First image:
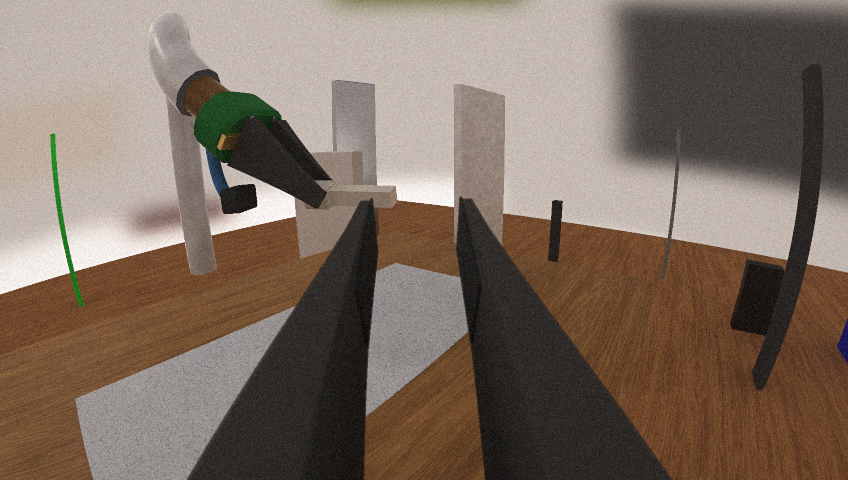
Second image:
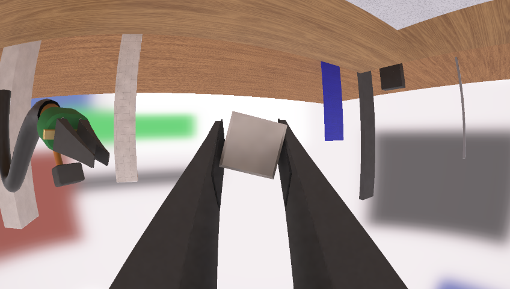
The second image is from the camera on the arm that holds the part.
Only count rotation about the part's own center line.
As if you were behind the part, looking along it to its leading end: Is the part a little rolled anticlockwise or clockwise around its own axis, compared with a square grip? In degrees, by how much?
clockwise, 15°
